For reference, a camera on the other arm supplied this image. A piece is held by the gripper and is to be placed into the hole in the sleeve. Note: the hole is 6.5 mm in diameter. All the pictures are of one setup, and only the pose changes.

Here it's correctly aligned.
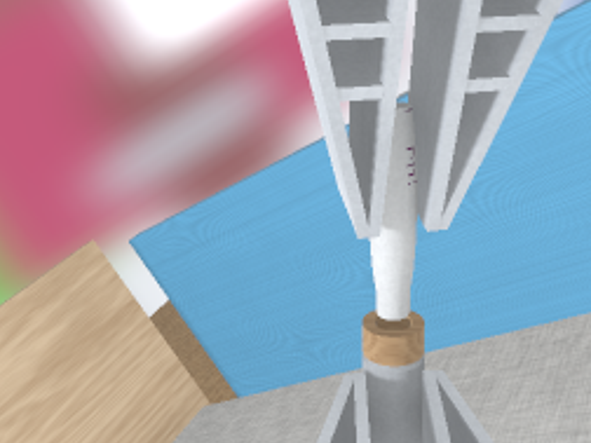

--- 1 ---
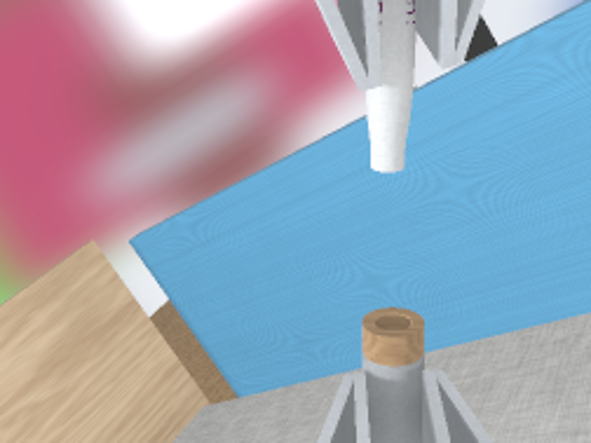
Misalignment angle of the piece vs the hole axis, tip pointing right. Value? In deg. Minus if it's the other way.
-2
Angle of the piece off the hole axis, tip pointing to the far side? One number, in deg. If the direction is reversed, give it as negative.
1
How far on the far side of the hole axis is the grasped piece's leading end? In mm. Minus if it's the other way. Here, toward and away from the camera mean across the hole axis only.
4.7
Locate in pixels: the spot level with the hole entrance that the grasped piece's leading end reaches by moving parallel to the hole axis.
(388, 309)

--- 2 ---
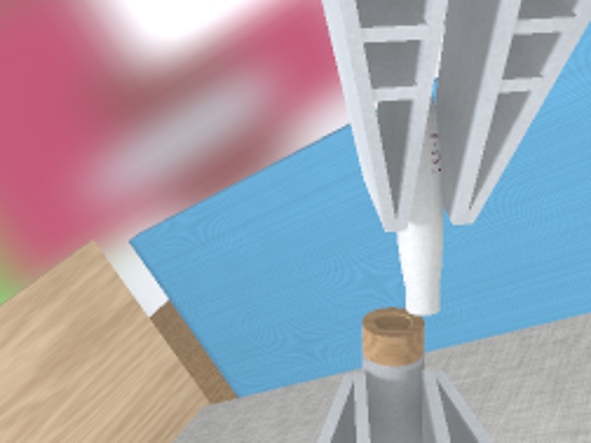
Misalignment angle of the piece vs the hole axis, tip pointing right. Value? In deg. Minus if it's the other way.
3
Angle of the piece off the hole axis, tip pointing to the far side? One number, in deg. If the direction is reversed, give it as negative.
-9
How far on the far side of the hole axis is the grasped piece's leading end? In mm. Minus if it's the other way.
-1.0
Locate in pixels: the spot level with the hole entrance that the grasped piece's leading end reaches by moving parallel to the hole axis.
(423, 325)

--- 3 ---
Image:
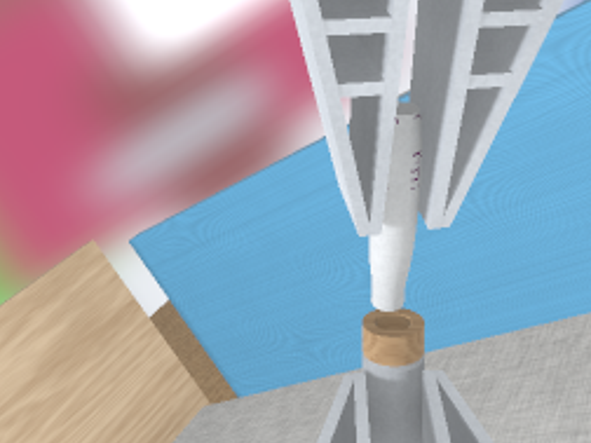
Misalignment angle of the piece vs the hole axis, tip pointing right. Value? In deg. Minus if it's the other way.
-4
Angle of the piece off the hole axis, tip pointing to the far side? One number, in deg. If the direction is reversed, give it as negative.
10
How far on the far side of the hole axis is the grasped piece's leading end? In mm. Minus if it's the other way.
2.5
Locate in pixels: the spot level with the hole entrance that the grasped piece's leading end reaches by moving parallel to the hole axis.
(387, 315)

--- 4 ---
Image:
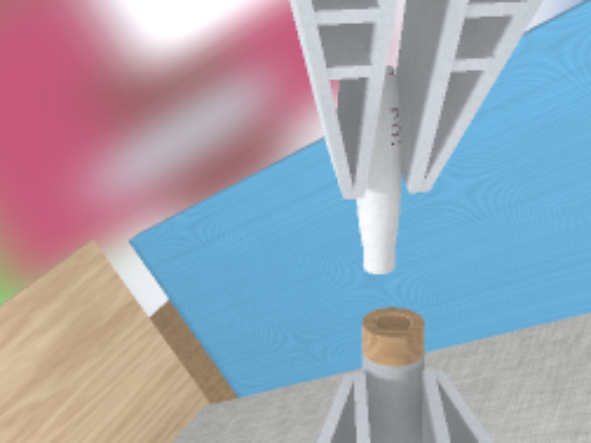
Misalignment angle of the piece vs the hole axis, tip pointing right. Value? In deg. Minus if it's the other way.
0
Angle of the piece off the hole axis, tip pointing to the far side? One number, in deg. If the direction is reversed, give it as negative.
2
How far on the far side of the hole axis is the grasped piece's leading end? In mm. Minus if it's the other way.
8.6
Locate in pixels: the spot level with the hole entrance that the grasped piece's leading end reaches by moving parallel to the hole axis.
(379, 300)

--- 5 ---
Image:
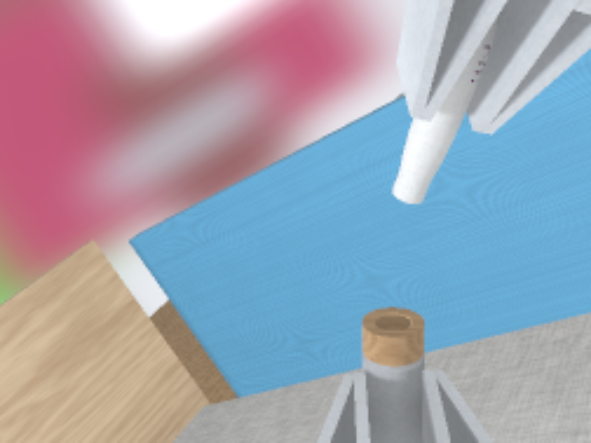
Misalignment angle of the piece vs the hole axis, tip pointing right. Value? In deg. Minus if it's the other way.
-19
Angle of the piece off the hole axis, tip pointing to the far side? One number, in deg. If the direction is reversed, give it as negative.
7
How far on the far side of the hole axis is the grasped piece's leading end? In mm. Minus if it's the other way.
10.7
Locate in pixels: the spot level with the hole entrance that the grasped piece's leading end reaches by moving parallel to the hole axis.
(406, 295)

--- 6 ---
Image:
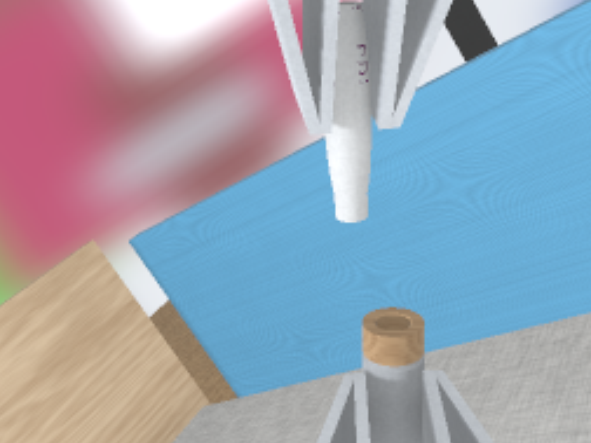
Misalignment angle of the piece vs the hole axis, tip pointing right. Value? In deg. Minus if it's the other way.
1
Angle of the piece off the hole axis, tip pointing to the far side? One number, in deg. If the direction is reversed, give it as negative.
2
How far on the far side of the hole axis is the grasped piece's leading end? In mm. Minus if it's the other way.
6.6
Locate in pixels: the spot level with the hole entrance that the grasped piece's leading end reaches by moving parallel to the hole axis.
(353, 305)
